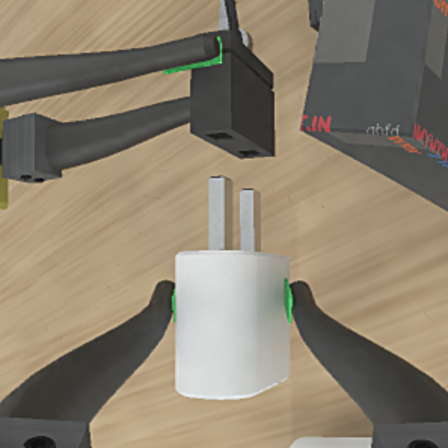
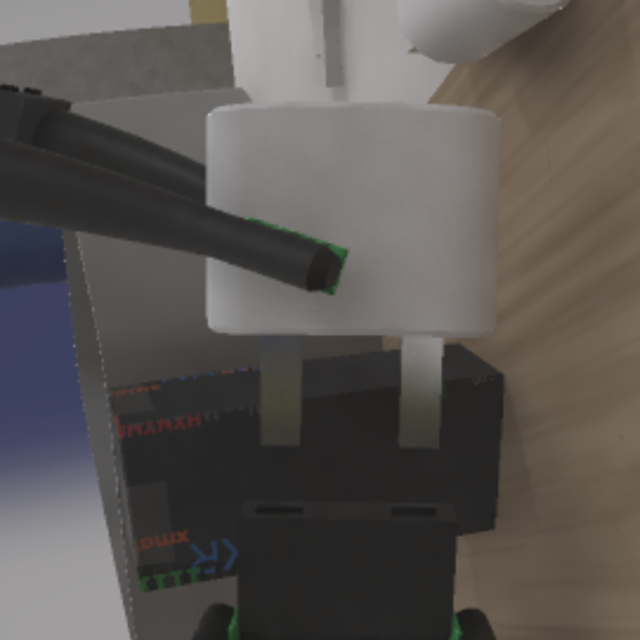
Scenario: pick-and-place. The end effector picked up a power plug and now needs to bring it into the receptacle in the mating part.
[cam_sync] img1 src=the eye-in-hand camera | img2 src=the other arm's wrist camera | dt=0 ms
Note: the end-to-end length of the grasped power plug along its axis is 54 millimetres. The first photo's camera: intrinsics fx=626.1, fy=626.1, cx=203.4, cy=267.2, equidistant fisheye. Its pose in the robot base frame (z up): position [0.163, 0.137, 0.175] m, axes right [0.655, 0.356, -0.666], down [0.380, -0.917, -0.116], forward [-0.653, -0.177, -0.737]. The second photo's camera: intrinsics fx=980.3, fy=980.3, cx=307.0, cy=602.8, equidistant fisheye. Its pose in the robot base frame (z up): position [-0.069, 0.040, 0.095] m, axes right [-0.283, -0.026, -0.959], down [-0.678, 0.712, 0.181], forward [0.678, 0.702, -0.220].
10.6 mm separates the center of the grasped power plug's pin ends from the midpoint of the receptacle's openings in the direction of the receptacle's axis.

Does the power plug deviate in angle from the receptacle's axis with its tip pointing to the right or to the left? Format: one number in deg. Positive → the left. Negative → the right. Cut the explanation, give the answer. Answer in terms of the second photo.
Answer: 0

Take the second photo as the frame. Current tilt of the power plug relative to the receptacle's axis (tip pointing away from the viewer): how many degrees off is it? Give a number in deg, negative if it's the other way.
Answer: 0

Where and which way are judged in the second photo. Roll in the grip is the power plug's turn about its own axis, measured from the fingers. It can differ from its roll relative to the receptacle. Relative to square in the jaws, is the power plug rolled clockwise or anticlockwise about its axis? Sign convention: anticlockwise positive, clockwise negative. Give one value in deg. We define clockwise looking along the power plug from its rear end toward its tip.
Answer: 21
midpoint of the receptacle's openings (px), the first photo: x=236, y=145
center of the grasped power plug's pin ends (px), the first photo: x=236, y=184
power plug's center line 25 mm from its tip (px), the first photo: x=236, y=278
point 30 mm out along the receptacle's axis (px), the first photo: x=236, y=256
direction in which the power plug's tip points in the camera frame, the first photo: [0.00, -1.00, 0.03]
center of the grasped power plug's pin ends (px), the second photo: x=349, y=446
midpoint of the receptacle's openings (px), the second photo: x=347, y=510
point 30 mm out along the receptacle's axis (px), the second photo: x=349, y=326
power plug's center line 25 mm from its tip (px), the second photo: x=351, y=291
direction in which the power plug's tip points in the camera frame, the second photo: [0.00, 0.94, 0.35]
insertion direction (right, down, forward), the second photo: [0.00, 0.94, 0.35]
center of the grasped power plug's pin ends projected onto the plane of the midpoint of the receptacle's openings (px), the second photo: x=348, y=510
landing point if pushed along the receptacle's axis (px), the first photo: x=236, y=145
